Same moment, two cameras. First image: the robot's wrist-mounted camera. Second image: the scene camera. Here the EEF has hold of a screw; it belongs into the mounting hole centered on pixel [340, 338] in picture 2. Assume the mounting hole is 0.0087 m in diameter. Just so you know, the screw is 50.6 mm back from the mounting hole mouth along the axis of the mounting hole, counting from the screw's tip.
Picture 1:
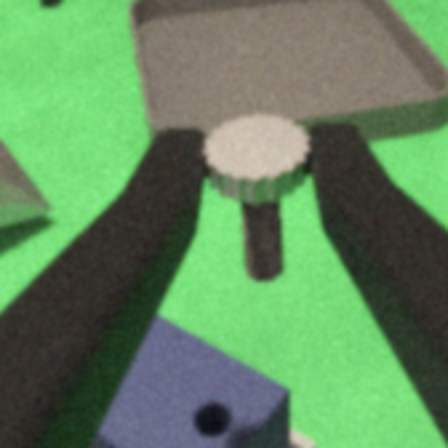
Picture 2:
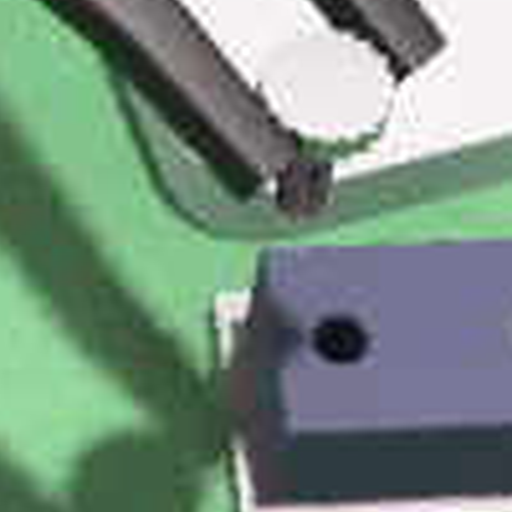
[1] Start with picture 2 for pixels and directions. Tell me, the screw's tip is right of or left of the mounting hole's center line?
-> Left
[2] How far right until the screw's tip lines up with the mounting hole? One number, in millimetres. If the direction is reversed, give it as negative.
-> 11.2
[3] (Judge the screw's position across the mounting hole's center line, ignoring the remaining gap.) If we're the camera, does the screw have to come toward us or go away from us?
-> away from us
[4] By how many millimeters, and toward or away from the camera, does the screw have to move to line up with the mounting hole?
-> 7.9 mm away from the camera.
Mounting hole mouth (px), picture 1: (213, 418)
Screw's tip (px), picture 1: (264, 269)
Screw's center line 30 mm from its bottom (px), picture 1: (256, 145)
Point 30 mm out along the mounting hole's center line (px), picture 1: (206, 326)
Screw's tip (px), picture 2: (298, 198)
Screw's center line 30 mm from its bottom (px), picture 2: (327, 85)
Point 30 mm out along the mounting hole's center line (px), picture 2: (365, 243)
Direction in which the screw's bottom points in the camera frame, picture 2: [-0.04, 0.57, 0.82]
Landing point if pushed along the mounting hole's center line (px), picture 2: (260, 363)
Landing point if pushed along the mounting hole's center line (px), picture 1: (268, 434)
